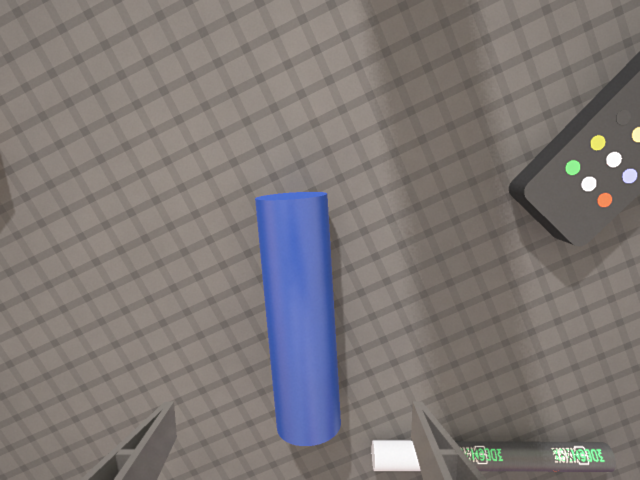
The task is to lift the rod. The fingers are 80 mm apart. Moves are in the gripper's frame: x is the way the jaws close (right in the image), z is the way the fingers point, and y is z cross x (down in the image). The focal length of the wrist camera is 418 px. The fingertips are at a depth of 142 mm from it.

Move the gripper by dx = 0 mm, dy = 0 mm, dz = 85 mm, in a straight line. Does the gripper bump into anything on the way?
No

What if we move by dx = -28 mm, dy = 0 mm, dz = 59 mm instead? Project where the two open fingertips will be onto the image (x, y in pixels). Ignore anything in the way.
(158, 342) and (326, 342)

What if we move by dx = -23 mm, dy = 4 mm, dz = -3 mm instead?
(103, 435) and (343, 435)
